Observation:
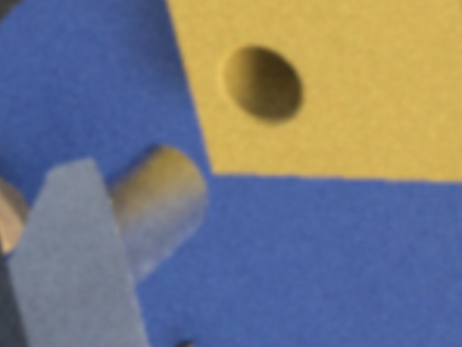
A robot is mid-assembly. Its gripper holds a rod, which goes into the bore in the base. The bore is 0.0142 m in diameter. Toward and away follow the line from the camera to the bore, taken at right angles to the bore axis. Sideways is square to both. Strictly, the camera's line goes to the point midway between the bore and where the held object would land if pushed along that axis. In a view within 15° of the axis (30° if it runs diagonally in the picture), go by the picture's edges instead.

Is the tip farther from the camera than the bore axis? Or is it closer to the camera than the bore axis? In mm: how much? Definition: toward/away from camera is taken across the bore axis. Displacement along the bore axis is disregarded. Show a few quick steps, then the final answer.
Tip at [168, 188], bore at [260, 85]
Gap along the axis ≈ 29.0 mm
Pushed straight in, it lands at [233, 90]
Its miss has a component of 19.7 px farther from the camera
Scale that way ≈ 4.72 px/mm
Offset = 19.7 / 4.72 = 4.2 mm
=> 4.2 mm farther
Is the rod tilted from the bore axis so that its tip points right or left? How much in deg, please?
10° right
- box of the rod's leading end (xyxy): [129, 144, 208, 233]
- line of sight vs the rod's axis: 42°
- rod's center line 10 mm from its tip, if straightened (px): [141, 229]
